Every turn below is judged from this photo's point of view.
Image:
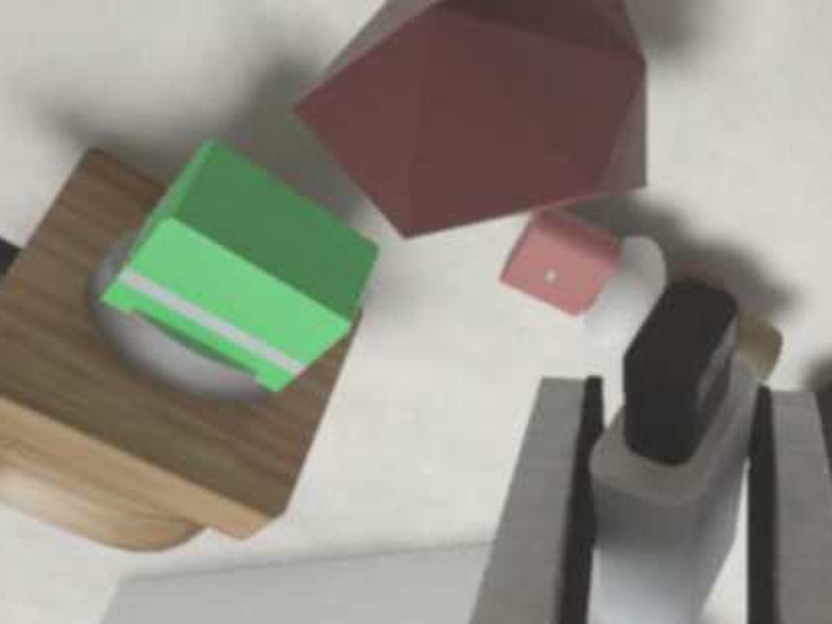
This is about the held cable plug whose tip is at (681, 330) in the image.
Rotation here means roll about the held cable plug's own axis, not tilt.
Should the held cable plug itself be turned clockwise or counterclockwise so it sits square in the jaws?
Counterclockwise

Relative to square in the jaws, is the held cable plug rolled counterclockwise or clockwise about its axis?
Clockwise

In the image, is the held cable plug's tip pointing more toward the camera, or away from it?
Toward
